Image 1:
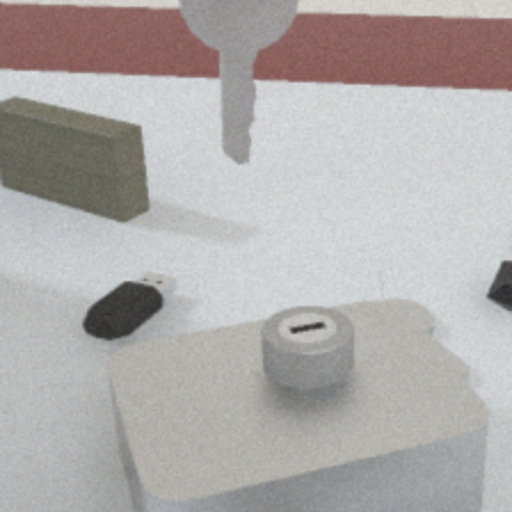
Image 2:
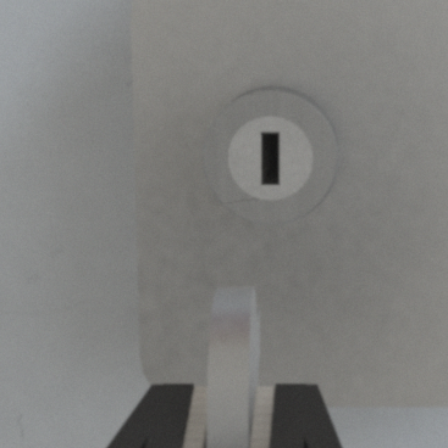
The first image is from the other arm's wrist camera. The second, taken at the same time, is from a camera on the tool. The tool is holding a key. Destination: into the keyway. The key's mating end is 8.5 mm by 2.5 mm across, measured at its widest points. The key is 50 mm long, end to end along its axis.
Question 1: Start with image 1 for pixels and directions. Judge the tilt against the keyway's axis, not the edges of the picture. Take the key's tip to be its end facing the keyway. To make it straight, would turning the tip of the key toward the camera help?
Yes
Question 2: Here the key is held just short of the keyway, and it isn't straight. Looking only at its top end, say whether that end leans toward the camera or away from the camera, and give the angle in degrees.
Toward the camera, 2°
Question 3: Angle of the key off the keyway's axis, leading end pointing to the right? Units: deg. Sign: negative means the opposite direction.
-2
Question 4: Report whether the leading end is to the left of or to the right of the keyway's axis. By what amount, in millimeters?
14 mm left
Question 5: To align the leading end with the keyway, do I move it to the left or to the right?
Right
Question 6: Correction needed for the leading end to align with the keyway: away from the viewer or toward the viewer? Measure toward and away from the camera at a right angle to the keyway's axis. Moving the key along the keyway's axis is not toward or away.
Away
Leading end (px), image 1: [242, 161]
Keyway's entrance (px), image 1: [307, 327]
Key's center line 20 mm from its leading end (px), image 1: [240, 74]
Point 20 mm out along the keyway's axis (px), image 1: [305, 256]
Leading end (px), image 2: [250, 317]
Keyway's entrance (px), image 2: [270, 158]
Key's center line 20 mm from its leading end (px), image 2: [243, 363]
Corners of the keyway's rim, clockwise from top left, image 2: [260, 131], [279, 131], [279, 184], [261, 184]
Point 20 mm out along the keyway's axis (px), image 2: [262, 176]
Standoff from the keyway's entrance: 46 mm
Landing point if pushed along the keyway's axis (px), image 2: [272, 240]
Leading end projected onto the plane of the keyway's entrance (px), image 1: [252, 338]
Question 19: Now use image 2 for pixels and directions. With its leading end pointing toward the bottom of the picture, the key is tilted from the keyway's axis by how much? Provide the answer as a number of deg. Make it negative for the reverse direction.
2
